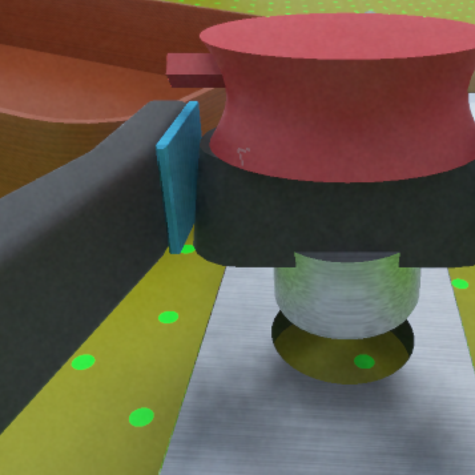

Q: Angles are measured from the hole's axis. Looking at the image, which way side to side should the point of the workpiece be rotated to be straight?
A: Left
